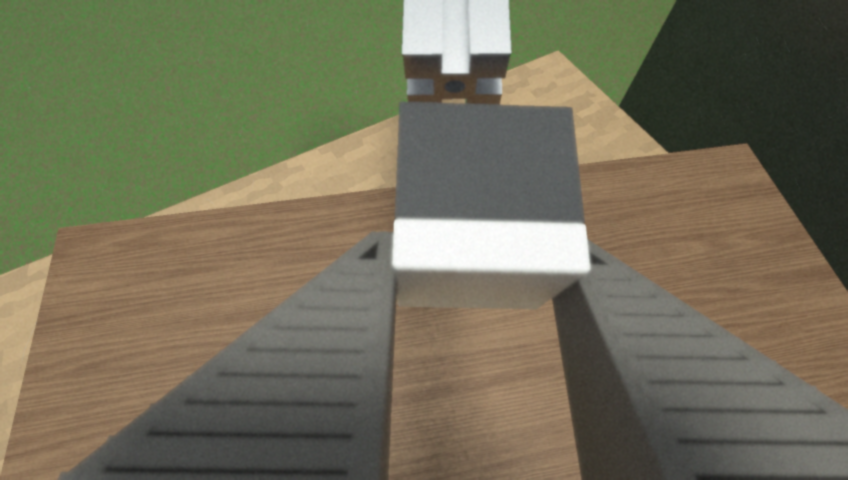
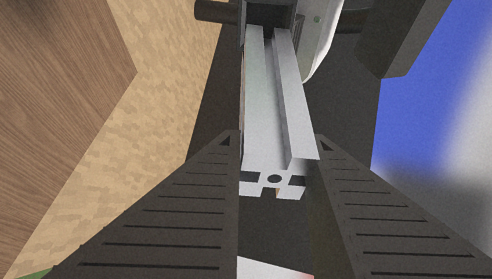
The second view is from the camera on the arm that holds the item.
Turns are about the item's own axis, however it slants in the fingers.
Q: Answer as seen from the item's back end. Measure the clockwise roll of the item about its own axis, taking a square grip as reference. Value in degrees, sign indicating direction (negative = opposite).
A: +4
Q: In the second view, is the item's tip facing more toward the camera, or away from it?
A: away
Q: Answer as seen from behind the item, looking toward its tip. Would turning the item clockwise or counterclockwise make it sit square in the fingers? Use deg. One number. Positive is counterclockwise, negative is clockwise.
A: +4
